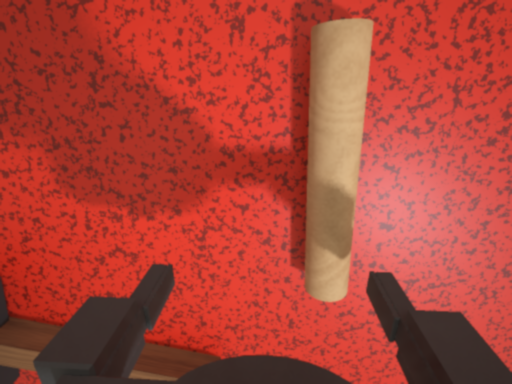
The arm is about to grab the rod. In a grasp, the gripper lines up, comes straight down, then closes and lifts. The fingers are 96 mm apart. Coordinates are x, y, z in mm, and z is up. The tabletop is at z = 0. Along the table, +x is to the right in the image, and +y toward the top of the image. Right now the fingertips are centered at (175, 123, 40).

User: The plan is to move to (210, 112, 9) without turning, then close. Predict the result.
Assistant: It's held firmly, and lifts cleanly.

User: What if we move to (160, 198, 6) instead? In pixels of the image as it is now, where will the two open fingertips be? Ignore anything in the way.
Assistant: (153, 115) and (337, 116)

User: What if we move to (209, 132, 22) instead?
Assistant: (244, 241) and (423, 246)
